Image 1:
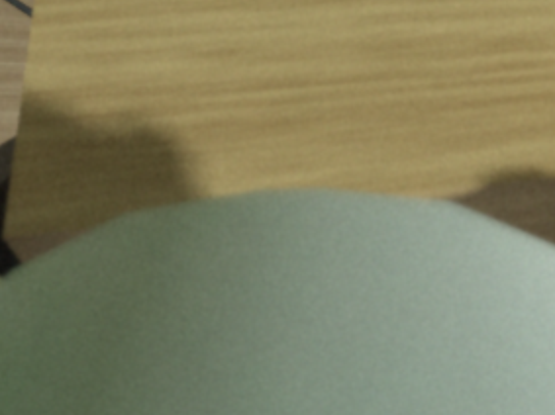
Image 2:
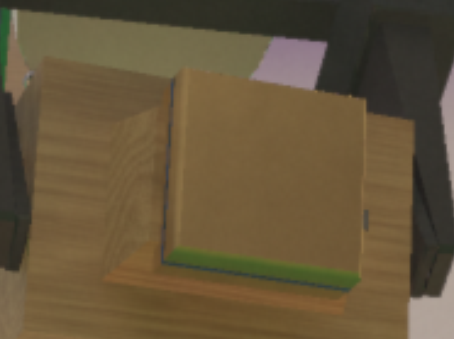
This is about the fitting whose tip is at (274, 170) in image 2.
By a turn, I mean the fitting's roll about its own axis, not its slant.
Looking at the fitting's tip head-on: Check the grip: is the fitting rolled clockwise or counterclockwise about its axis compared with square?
Clockwise
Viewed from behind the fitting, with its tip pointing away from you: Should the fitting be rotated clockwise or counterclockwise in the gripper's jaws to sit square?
Clockwise
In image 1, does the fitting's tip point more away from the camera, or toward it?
Away
